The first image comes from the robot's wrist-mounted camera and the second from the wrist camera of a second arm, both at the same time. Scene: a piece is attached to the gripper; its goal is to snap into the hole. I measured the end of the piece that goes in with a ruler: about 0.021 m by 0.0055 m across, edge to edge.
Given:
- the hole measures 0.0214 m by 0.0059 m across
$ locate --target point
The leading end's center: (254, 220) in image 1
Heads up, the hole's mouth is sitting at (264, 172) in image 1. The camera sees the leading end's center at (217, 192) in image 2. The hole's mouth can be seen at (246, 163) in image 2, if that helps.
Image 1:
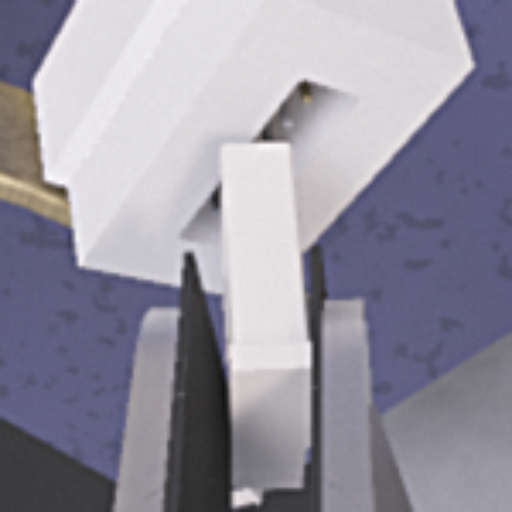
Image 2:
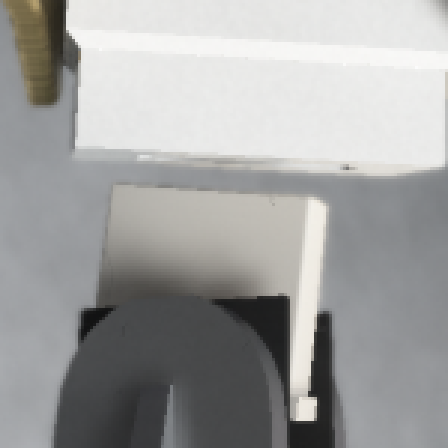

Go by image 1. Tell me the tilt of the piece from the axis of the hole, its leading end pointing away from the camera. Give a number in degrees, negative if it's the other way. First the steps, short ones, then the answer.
Leading end at (254, 220)
20 mm back along its center line: (270, 433)
If it were straight, that would be at (296, 425)
The difference has a component of 3.3 px further from the camera
At about 5.72 px/mm, that's 3.3 / 5.72 = 0.6 mm
Its back end leans asin(0.6 / 20) = 2° that way, so its leading end points nearer to the camera
Answer: -2
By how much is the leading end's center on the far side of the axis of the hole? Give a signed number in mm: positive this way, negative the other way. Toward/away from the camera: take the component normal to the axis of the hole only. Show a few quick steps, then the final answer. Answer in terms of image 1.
Image 1: leading end at (254, 220), hole at (264, 172)
Image 2: leading end at (217, 192), hole at (246, 163)
Let g be the gap along the axis, d the offset away from image 1's camera, and s the offset to the right in image 1
s ≈ -1.7 mm
In image 1 it looks 3.7 mm out along the axis: 0.78 g + 0.62 d + 0.01 s = 3.7
In image 2 it looks -2.7 mm across the axis (right is positive): -0.88 d + 0.48 s = -2.7
Solving: g = 3.1 mm, d = 2.1 mm
Answer: 2.1
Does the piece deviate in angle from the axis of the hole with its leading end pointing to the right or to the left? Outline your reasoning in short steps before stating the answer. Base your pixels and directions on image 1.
Leading end at (254, 220)
20 mm back along its center line: (270, 433)
If it were straight, that would be at (296, 425)
The difference has a component of 27.1 px to the left
At about 12.76 px/mm, that's 27.1 / 12.76 = 2.1 mm
Its back end leans asin(2.1 / 20) = 6° that way, so its leading end points to the right
Answer: right
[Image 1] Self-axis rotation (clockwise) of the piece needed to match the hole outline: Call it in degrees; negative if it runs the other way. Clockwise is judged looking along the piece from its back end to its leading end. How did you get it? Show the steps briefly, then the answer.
Across its leading end, its midline runs from (221, 221) to (286, 219)
Matched to the hole, that would run from (225, 211) to (281, 228)
So it's rolled about 29° anticlockwise
Answer: 29
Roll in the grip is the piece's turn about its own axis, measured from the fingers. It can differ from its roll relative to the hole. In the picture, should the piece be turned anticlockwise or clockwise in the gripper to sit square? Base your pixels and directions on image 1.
anticlockwise
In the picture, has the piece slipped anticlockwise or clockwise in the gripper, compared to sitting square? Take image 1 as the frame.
clockwise
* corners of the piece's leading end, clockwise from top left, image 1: (220, 141), (291, 140), (281, 285), (222, 286)
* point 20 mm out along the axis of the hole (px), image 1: (307, 375)
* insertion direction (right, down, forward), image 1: [-0.21, -0.89, 0.41]
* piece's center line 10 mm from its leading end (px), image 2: (205, 295)
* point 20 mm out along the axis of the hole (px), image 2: (238, 370)
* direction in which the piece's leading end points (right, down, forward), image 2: [0.12, -0.97, 0.22]
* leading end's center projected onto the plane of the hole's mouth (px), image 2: (218, 161)
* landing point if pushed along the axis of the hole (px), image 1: (248, 192)
